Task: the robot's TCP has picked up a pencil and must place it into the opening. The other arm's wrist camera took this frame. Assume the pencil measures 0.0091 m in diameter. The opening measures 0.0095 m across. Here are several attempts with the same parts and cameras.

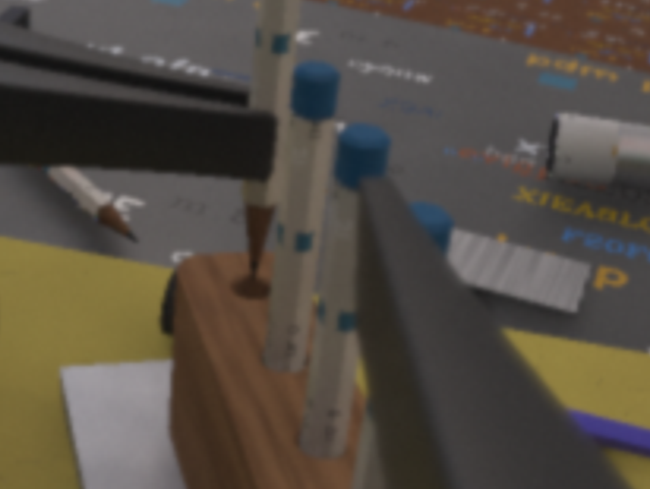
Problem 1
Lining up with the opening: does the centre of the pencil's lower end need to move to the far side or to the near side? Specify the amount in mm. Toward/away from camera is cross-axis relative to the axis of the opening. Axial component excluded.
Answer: 0.0 mm
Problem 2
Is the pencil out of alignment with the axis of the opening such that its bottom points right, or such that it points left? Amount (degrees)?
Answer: 0 degrees
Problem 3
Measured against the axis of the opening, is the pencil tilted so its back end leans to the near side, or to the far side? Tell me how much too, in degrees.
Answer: 0 degrees

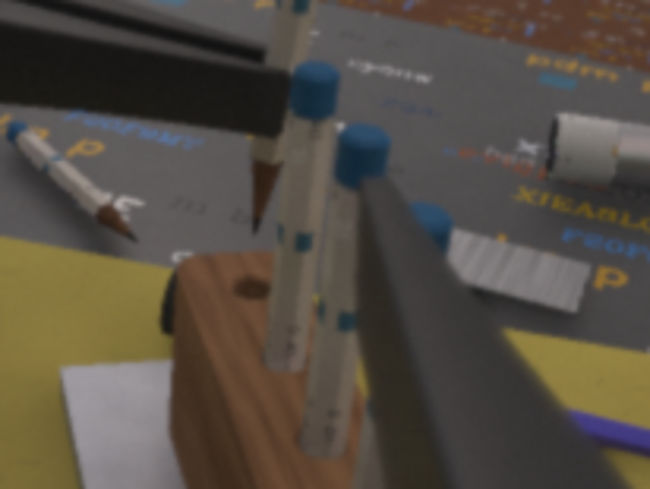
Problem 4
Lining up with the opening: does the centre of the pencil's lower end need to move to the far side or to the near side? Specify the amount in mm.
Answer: near side, 8.4 mm
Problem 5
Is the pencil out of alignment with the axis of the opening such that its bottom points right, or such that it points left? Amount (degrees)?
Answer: left, 4 degrees
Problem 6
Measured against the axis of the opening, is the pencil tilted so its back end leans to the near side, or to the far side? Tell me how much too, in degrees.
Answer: near side, 1 degree

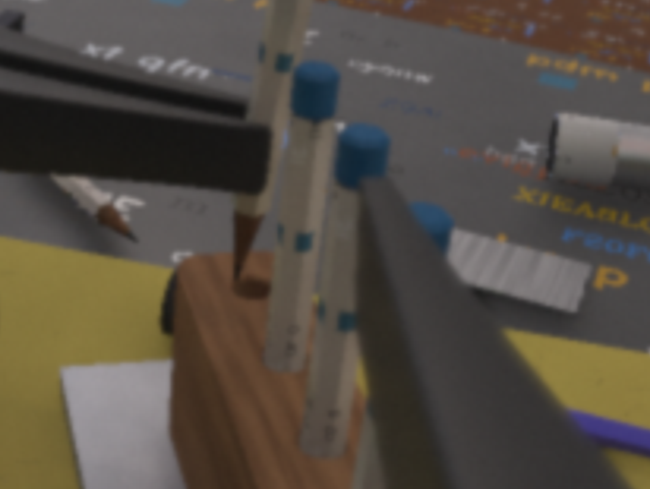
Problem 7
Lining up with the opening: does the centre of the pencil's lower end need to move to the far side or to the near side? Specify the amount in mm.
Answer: far side, 0.3 mm
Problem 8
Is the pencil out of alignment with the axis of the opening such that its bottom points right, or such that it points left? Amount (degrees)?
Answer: left, 5 degrees
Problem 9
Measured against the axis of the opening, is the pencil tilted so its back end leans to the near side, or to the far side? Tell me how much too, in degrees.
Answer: near side, 6 degrees

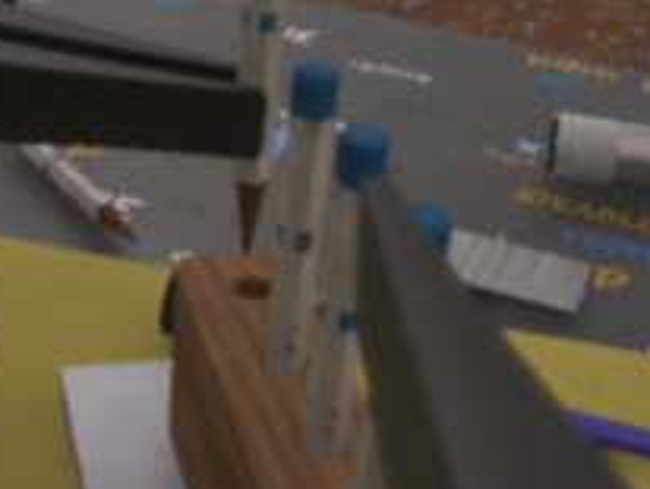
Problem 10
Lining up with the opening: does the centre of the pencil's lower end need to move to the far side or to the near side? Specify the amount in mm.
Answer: near side, 0.7 mm
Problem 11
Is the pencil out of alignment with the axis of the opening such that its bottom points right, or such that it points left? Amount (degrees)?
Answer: right, 1 degree
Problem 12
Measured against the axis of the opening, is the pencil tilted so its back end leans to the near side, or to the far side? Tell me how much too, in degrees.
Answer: near side, 4 degrees

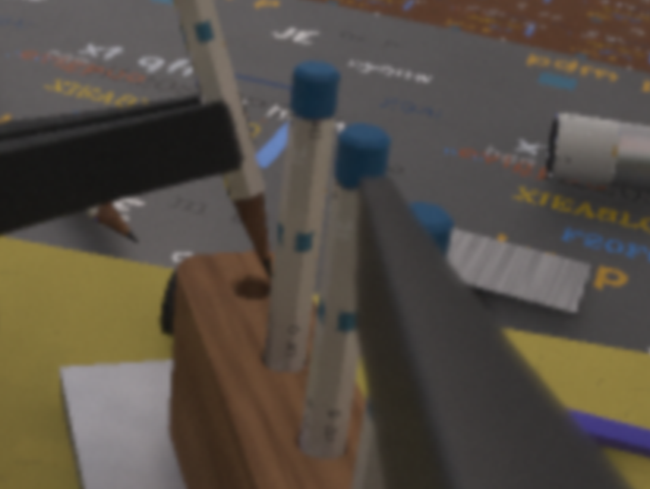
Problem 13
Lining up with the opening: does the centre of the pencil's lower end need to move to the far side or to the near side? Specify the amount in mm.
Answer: far side, 1.8 mm
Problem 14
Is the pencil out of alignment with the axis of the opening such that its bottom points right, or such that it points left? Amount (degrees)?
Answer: right, 20 degrees
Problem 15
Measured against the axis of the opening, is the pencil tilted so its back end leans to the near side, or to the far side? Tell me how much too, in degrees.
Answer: far side, 10 degrees

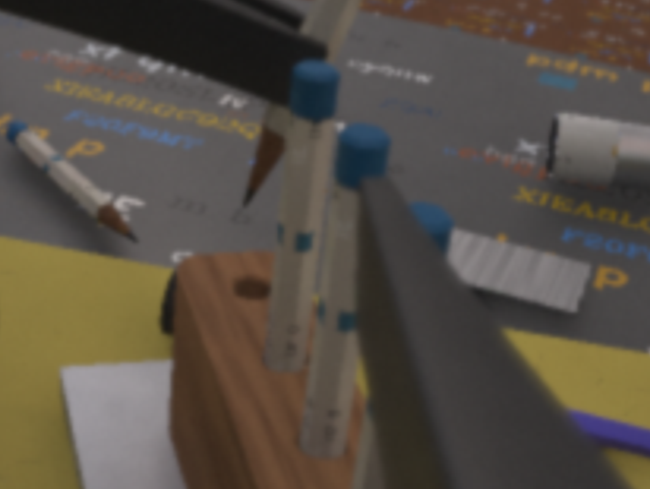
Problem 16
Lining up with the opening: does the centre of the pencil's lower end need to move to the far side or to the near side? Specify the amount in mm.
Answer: far side, 2.5 mm
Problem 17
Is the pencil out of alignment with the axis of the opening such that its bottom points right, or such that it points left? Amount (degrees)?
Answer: left, 17 degrees
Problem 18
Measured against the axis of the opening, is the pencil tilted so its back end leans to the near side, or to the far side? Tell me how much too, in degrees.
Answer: near side, 2 degrees

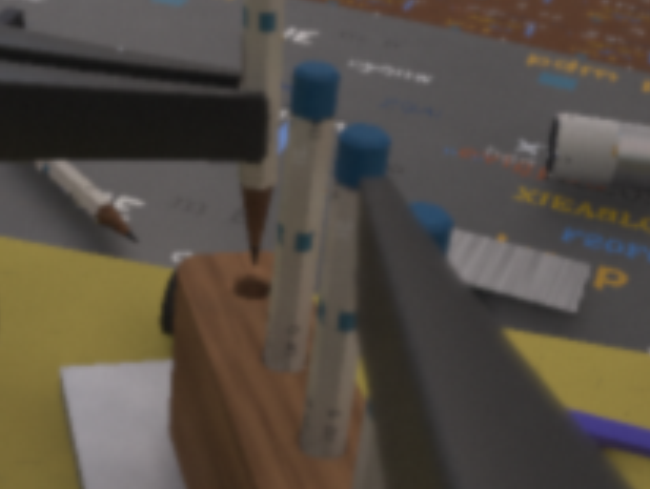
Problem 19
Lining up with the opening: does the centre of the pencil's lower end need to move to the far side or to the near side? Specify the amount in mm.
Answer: 0.0 mm
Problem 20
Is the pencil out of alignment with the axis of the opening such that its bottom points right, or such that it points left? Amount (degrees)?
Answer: right, 3 degrees
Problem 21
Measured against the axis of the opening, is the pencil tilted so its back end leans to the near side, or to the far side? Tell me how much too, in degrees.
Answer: far side, 2 degrees

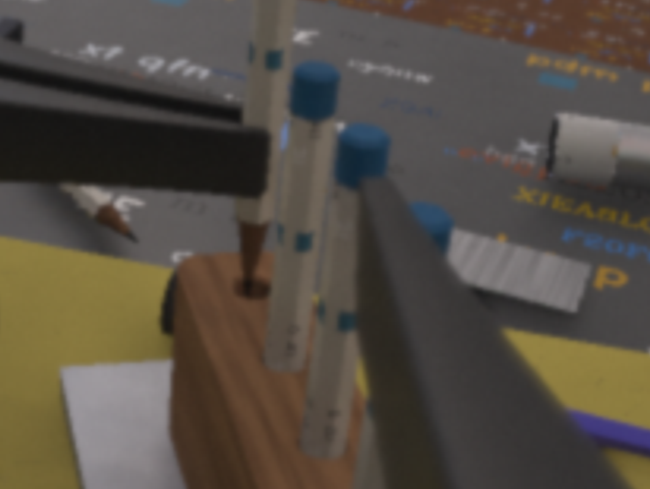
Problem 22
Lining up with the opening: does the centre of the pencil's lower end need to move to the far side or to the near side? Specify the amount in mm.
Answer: far side, 4.4 mm
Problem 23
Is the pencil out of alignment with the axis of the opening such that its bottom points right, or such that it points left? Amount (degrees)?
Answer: 0 degrees
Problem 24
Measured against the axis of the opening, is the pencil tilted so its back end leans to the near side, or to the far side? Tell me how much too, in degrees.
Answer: 0 degrees
